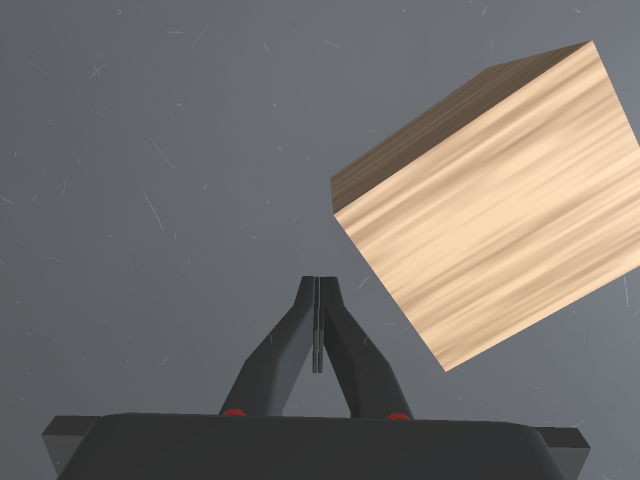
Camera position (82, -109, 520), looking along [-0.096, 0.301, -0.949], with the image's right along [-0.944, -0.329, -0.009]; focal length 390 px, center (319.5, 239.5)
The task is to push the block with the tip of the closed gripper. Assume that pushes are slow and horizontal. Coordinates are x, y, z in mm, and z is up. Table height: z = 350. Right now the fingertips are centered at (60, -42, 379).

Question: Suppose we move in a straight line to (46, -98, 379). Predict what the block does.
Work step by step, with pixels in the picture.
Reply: The push goes from (319, 295) to (406, 173).
In the picture, it goes mostly up.
The center of mass is at (469, 203).
The push's line passes left of the center of mass.
Pushing up, left of the center of mass, turns it clockwise.
Answer: It slides, and turns clockwise by about 25° (seen from above).
